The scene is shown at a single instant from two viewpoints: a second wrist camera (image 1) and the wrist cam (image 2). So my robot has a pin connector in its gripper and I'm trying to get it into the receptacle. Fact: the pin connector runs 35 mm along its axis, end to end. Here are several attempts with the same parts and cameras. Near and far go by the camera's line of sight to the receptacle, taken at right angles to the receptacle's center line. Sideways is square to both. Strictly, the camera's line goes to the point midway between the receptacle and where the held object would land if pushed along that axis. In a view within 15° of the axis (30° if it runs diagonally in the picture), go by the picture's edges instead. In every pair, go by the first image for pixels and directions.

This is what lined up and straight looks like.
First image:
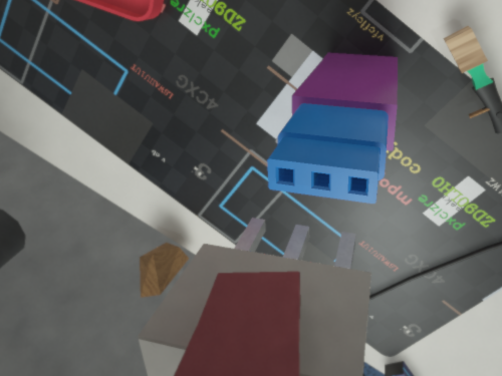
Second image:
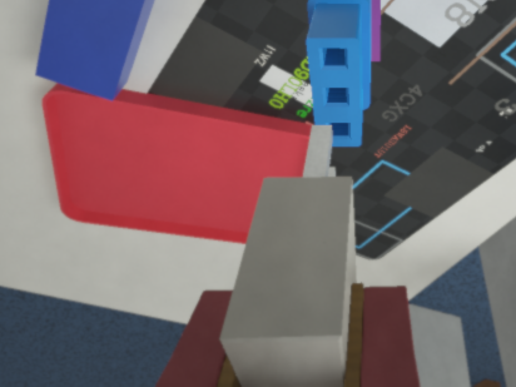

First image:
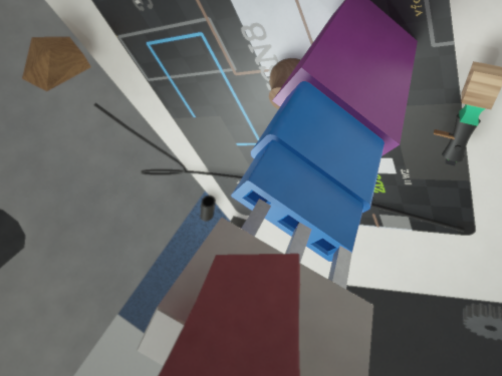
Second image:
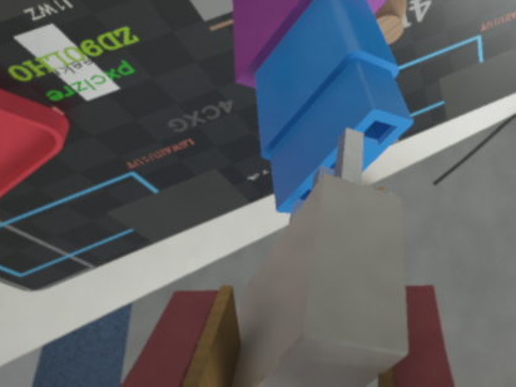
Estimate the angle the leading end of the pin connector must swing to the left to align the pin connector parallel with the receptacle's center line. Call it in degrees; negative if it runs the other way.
0
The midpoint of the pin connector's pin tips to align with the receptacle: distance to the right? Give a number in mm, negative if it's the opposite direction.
-3
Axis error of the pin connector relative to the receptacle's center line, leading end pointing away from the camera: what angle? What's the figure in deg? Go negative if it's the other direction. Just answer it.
18
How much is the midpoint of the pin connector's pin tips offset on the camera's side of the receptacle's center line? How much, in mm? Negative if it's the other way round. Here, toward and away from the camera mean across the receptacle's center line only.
6
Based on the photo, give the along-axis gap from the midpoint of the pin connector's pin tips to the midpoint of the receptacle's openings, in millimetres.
3 mm

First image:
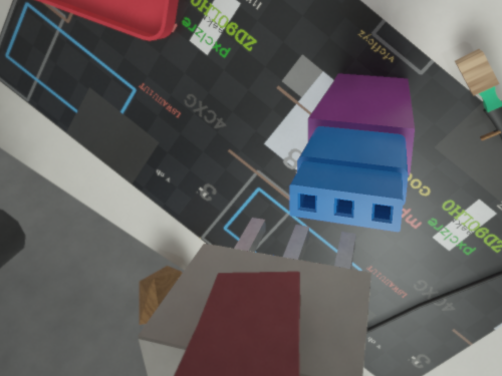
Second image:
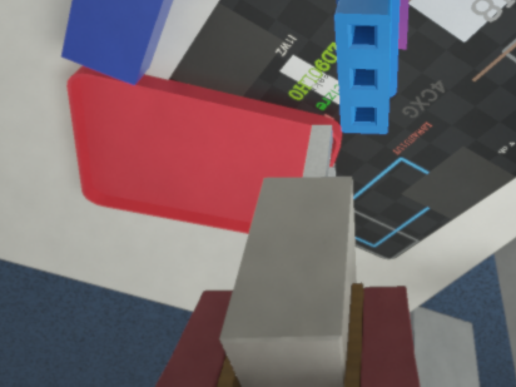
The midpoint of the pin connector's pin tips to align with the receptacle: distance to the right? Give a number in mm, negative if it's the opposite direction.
9
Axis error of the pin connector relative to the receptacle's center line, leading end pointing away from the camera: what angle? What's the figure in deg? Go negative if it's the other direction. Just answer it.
-3
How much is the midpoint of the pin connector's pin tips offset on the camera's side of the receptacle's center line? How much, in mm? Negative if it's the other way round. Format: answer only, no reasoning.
4
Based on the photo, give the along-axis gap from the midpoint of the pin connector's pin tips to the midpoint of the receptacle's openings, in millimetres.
19 mm

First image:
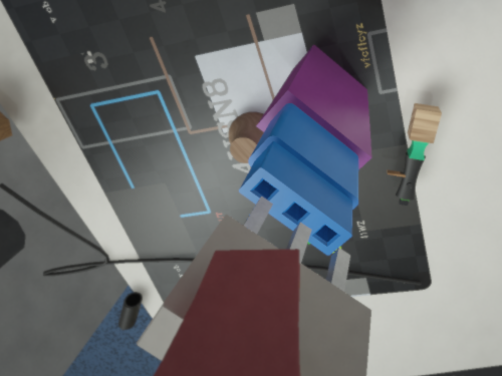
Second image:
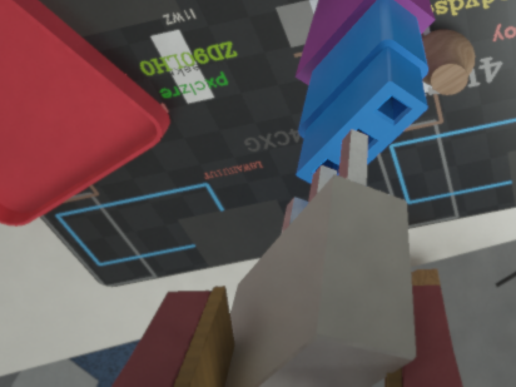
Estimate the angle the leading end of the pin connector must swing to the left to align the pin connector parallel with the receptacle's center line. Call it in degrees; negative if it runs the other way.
6
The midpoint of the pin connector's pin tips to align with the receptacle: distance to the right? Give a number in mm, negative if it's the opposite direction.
-3
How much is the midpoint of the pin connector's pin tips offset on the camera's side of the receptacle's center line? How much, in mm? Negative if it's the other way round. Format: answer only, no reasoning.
7
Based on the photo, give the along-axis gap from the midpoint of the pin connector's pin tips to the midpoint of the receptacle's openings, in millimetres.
13 mm

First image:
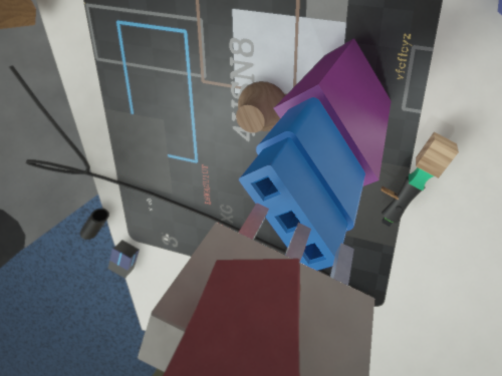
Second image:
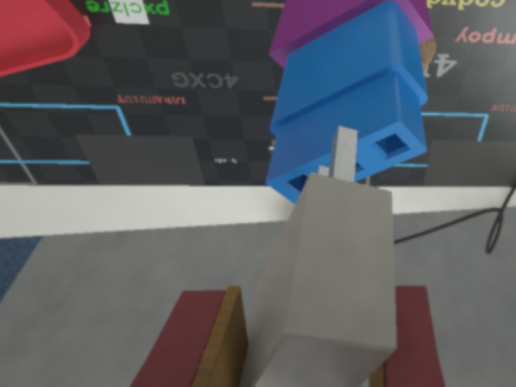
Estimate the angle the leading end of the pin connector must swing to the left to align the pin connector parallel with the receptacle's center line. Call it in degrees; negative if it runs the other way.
-2
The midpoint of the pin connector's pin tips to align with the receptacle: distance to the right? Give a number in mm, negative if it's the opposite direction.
-4
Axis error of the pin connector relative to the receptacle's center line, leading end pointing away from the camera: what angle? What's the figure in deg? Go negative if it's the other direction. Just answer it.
2
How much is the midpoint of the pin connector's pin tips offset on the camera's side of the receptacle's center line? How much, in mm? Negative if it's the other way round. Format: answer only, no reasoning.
5
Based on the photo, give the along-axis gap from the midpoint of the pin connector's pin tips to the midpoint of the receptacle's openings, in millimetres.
5 mm

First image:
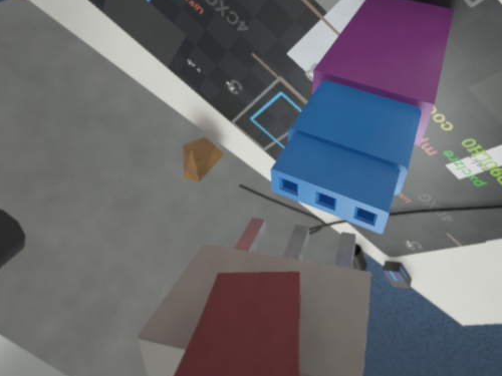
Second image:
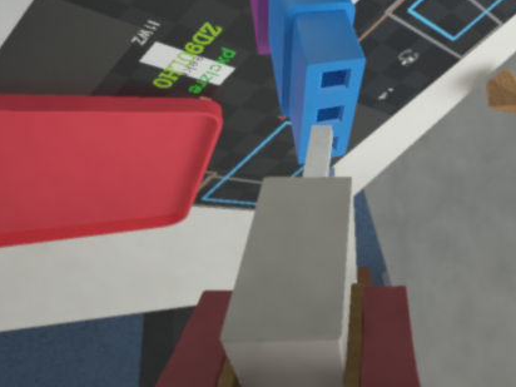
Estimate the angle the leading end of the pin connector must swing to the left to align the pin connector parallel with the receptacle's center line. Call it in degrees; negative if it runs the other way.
-4
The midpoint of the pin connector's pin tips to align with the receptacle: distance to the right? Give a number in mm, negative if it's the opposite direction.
2
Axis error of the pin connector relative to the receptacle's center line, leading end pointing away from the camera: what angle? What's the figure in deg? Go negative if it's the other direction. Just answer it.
20
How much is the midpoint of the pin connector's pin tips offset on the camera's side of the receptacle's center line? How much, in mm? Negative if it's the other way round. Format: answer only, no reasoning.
3
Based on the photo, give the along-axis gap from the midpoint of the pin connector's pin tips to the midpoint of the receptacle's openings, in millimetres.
12 mm
